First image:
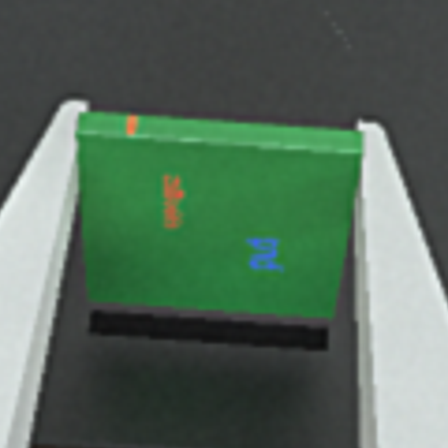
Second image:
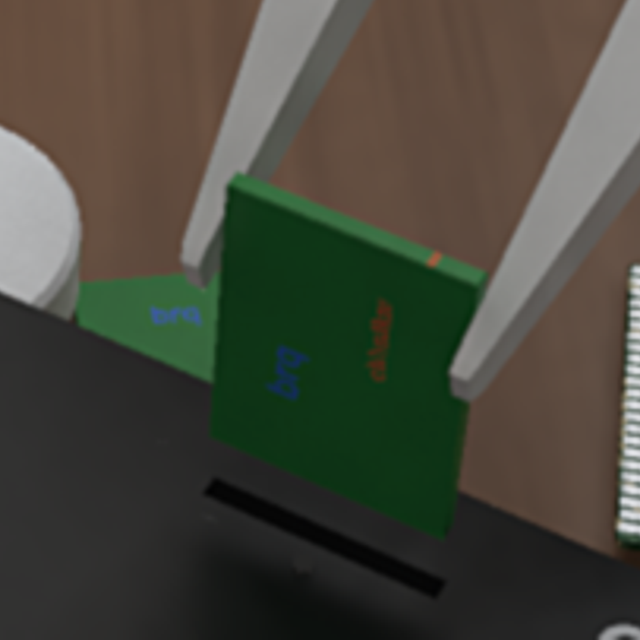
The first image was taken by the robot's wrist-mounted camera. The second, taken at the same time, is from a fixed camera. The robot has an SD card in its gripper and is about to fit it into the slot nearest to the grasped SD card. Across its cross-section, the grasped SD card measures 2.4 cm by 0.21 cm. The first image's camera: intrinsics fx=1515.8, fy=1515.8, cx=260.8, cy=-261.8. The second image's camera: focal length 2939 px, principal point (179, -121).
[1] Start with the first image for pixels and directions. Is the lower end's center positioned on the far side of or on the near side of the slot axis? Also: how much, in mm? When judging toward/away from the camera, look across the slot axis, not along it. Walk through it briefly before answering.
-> The first image: lower end at (211, 300), slot at (208, 330)
The second image: lower end at (329, 481), slot at (323, 537)
Let g be the gap along the axis, d the offset away from the first image's camera, and s the offset to the right in the first image
s ≈ 0.0 mm
In the first image it looks 2.8 mm out along the axis: 0.4 g + 0.92 d = 2.8
In the second image it looks 5.0 mm out along the axis: 0.65 g - 0.71 d + 0.27 s = 5.0
Solving: g = 7.5 mm, d = -0.2 mm
Answer: Near side, 0.2 mm
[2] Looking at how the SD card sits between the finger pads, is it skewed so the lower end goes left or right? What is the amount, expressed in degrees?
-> 0°
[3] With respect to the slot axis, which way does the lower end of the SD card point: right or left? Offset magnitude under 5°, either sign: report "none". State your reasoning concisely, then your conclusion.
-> Lower end at (211, 300)
30 mm back along its center line: (219, 143)
If it were straight, that would be at (220, 143)
The difference has a component of 0.8 px left
At about 11.88 px/mm, that's 0.8 / 11.88 = 0.1 mm
Its back end leans asin(0.1 / 30) = 0° that way
Answer: none
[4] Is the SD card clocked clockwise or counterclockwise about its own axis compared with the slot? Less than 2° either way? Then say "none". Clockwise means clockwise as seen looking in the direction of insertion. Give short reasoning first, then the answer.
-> Across its lower end, its midline runs from (89, 291) to (332, 308)
Matched to the slot, that would run from (89, 291) to (332, 308)
So it's rolled about 0°
Answer: none
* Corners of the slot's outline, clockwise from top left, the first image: (90, 309), (328, 327), (328, 351), (87, 334)
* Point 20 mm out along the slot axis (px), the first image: (214, 238)
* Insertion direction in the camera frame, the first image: [-0.05, 0.70, 0.71]
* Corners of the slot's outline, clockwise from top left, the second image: (214, 476), (447, 581), (436, 600), (201, 494)
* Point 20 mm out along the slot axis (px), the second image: (338, 387)
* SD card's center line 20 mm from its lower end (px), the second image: (345, 327)
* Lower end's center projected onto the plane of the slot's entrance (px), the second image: (323, 535)
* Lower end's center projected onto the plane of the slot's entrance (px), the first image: (209, 332)
